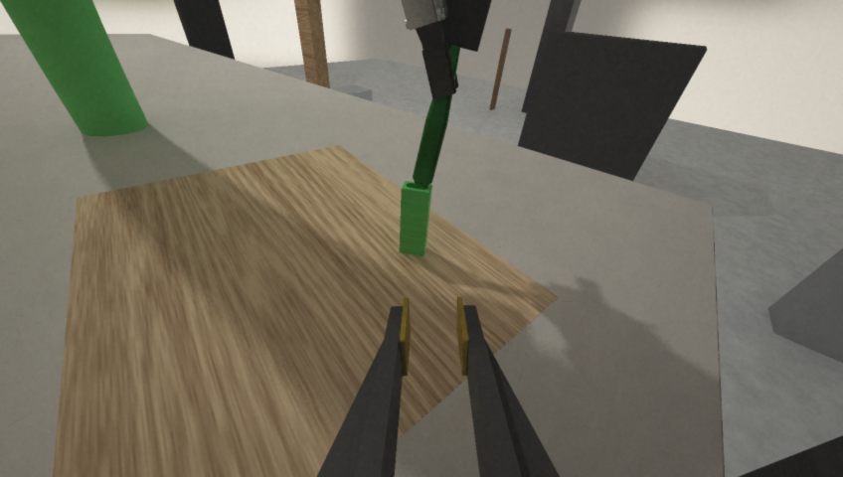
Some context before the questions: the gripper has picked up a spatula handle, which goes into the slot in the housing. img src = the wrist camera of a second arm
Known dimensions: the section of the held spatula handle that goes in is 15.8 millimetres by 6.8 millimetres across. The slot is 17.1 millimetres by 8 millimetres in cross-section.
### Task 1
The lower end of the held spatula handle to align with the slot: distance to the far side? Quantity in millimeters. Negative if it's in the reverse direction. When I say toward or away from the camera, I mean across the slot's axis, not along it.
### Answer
-0.4
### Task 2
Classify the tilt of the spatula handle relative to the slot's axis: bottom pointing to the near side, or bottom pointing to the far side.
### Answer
near side
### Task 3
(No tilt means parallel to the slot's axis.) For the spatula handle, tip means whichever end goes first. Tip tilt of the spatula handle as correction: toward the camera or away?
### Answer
As correction, the tip should be tilted 16° away from the camera.
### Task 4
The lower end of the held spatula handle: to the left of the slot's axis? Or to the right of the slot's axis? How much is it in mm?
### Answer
right, 2.9 mm
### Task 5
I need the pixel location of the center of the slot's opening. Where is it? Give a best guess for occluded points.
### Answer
(417, 186)
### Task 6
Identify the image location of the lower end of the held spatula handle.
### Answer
(421, 184)
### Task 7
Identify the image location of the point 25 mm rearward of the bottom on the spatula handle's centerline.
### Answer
(429, 151)
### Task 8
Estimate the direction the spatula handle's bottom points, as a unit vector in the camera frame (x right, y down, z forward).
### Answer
[-0.24, 0.90, 0.37]
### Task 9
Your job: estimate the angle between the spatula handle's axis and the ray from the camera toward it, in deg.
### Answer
78 deg
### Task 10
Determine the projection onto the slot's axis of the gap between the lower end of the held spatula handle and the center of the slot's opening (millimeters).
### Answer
1.1 mm
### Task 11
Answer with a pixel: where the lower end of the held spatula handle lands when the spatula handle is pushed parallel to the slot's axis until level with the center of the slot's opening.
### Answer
(420, 186)
